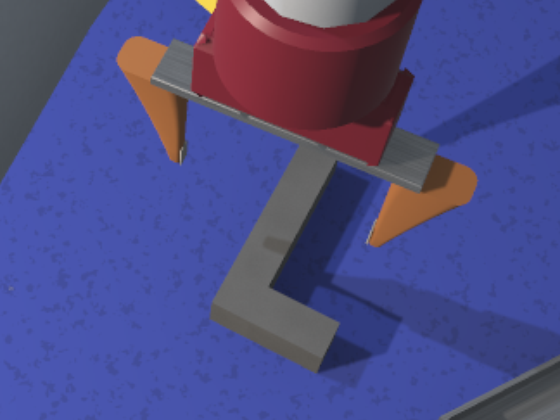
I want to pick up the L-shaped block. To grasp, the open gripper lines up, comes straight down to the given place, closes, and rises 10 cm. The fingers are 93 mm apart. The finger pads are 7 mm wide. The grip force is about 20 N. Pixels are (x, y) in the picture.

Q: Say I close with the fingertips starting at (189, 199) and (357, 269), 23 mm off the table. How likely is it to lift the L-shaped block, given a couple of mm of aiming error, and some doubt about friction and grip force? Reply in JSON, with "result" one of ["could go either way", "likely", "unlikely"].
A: {"result": "could go either way"}
